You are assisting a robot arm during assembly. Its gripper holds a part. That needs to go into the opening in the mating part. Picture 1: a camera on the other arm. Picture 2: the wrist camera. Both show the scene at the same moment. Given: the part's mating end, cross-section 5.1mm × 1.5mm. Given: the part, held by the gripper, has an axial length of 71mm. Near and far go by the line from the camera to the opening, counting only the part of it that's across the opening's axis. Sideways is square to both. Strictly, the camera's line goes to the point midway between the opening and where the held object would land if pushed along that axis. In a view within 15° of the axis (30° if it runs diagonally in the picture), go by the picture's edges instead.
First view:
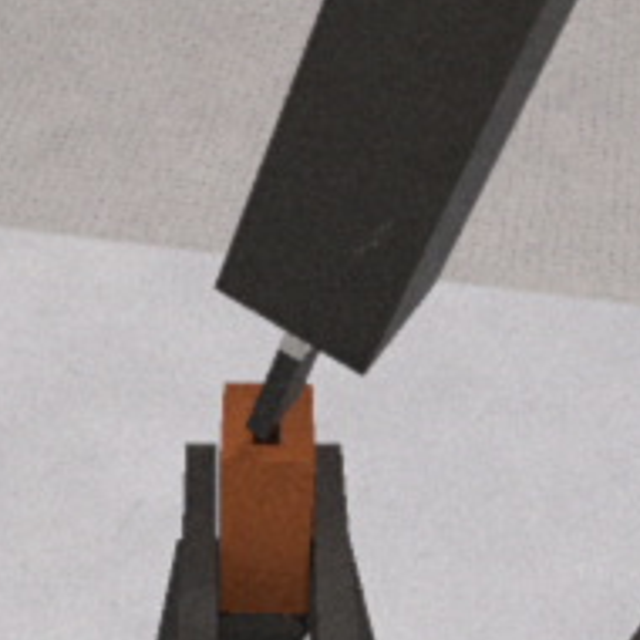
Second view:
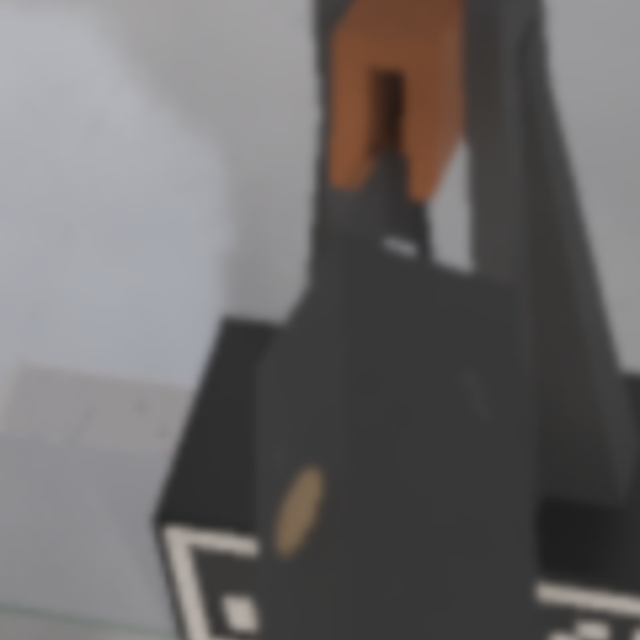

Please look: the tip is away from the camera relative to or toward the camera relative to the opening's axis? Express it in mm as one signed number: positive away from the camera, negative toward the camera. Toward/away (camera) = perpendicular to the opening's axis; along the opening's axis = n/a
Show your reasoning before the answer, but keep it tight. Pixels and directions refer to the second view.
The second view: tip at (377, 181), opening at (385, 116)
The first view: tip at (271, 414), opening at (267, 420)
Let g be the gap along the axis, d the offset away from the second view's camera, and s the offset to the right in the second view
s ≈ 1.2 mm
In the second view it looks 3.3 mm out along the axis: 0.52 g + 0.86 d - 0.01 s = 3.3
In the first view it looks 0.4 mm out along the axis: 0.84 g - 0.5 d - 0.2 s = 0.4
Solving: g = 2.2 mm, d = 2.5 mm
=> 2.5
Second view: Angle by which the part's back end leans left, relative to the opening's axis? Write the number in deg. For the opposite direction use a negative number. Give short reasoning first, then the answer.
Tip at (377, 181)
30 mm back along its center line: (394, 594)
If it were straight, that would be at (228, 484)
The difference has a component of 201.0 px right
At about 20.29 px/mm, that's 201.0 / 20.29 = 9.9 mm
Its back end leans asin(9.9 / 30) = 19° that way, so its tip points left
=> -19
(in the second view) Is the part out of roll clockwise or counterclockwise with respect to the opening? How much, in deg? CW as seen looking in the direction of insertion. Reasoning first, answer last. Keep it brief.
Across its tip, its midline runs from (365, 177) to (389, 186)
Matched to the opening, that would run from (363, 182) to (391, 181)
So it's rolled about 25° clockwise
=> clockwise, 25°
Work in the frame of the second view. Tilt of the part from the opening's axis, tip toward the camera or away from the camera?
toward
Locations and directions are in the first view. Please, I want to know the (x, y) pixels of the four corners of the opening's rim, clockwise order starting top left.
(253, 398), (282, 399), (282, 443), (252, 442)
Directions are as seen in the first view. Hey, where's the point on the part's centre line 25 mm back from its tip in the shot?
(406, 107)
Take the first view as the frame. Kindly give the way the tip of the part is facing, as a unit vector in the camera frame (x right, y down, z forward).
[-0.27, 0.66, 0.70]
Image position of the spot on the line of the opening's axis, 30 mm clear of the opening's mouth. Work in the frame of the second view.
(237, 409)
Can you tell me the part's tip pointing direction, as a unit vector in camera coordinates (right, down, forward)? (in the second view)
[-0.02, -0.82, 0.57]
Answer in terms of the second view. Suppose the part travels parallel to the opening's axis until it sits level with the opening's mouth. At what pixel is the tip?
(387, 162)
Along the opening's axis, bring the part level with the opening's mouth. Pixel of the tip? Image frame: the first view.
(270, 443)
